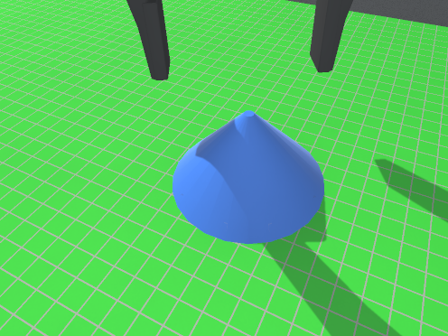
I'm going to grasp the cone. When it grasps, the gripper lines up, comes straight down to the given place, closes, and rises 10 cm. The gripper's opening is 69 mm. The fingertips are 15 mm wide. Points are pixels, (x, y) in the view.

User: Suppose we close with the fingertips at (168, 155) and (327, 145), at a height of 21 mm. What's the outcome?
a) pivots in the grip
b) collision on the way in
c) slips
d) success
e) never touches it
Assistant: c
